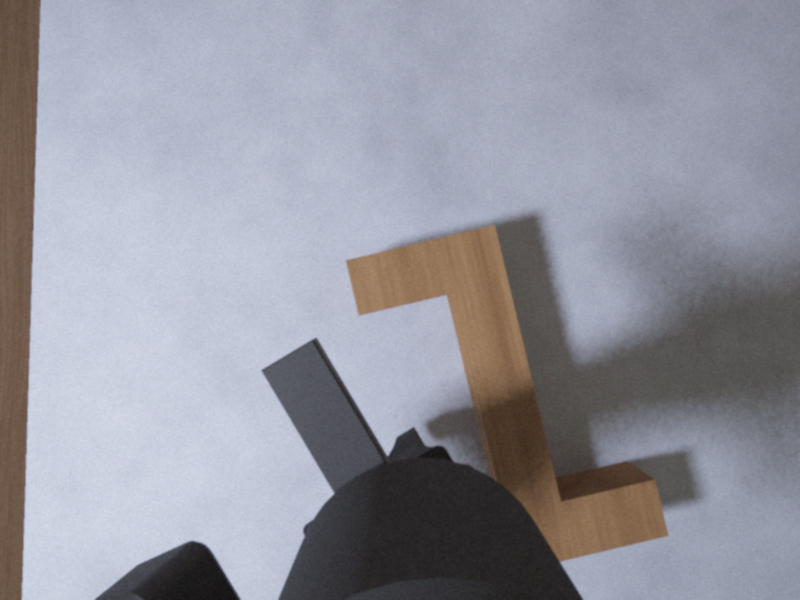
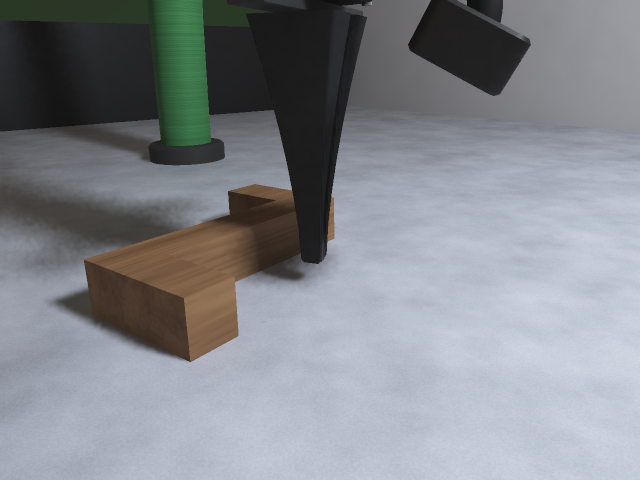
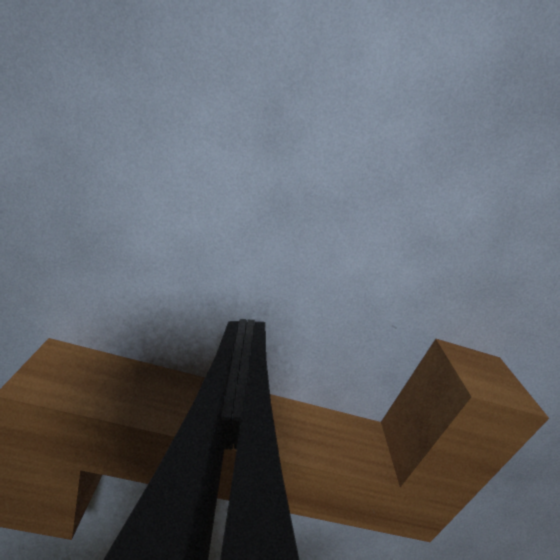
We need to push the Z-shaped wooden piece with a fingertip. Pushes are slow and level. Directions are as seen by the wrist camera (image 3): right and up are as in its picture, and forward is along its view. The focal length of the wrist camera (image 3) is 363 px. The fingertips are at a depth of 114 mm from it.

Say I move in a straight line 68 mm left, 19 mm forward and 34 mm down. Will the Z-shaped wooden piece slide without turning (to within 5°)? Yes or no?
No

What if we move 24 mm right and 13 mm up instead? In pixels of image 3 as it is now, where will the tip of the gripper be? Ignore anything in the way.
(324, 291)
